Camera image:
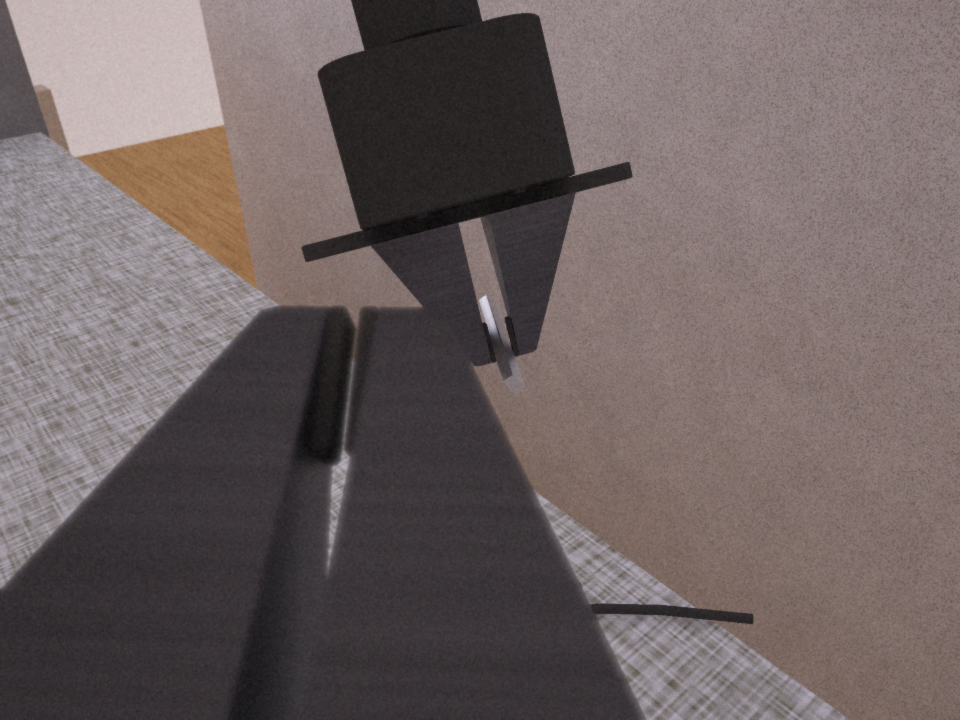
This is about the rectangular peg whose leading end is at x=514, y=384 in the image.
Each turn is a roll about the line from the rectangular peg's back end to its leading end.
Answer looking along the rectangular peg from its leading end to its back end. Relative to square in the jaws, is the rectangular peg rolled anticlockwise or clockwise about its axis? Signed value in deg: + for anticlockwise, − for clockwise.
25
